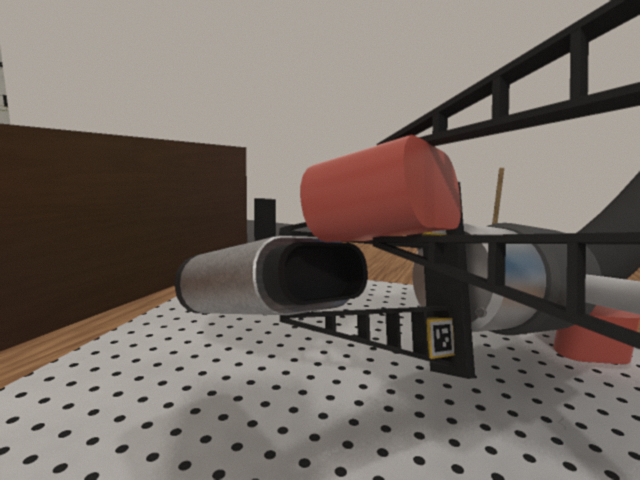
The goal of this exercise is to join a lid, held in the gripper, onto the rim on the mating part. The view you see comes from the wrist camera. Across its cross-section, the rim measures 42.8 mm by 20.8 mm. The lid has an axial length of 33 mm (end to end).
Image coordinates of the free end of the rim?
(327, 271)
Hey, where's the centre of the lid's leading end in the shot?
(342, 205)
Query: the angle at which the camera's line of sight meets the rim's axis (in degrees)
44°
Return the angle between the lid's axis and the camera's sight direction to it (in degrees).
59°
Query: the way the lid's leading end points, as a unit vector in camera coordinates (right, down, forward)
[-0.80, 0.12, 0.58]
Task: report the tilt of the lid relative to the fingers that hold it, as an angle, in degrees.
13°
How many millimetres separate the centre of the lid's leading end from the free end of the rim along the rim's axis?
8.1 mm
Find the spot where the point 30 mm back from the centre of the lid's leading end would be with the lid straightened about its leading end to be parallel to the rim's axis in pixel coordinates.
(418, 184)
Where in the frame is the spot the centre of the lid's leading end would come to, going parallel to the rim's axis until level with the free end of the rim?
(326, 210)
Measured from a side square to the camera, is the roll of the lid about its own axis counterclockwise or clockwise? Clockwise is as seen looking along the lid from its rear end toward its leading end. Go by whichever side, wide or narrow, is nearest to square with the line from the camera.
clockwise
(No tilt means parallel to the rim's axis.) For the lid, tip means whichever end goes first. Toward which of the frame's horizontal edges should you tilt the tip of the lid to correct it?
Toward the bottom edge
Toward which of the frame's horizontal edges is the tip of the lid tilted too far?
Toward the top edge
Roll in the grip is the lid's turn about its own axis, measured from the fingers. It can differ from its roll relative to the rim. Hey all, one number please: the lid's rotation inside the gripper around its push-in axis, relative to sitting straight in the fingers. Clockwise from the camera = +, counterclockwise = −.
-4°
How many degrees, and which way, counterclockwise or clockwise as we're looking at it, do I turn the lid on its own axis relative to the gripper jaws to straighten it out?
4 degrees clockwise
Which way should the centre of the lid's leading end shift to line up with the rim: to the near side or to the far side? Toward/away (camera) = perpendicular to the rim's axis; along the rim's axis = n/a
near side
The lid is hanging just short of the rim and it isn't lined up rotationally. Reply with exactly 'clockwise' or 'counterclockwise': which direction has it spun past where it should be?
counterclockwise
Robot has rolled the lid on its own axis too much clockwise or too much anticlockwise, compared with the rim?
anticlockwise
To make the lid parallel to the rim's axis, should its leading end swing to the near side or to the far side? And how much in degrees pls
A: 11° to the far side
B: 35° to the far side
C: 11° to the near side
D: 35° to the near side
A
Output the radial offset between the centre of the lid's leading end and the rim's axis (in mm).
22.1 mm
